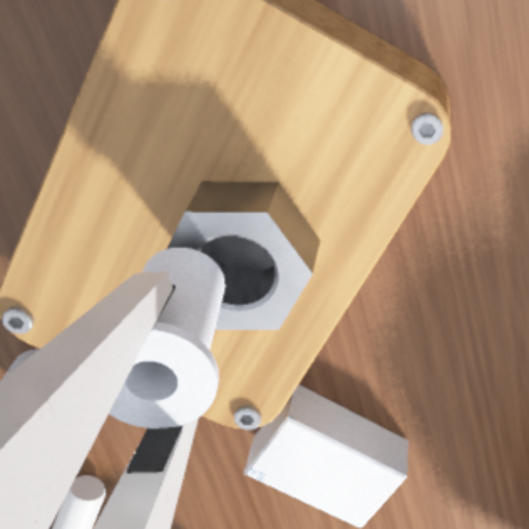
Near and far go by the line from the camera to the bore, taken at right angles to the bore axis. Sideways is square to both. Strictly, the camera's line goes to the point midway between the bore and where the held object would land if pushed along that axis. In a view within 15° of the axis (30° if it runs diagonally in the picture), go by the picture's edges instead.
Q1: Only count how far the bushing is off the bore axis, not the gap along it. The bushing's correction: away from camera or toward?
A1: Toward the camera.

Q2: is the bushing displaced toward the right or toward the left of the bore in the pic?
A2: toward the left

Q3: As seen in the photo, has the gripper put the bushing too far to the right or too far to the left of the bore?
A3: It has put it too far to the left.

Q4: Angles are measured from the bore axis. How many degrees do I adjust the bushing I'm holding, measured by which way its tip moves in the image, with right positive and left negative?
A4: 4°

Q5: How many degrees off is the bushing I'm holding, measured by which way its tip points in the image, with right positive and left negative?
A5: -4°

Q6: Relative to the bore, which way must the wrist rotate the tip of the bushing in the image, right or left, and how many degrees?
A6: Right, 4 degrees
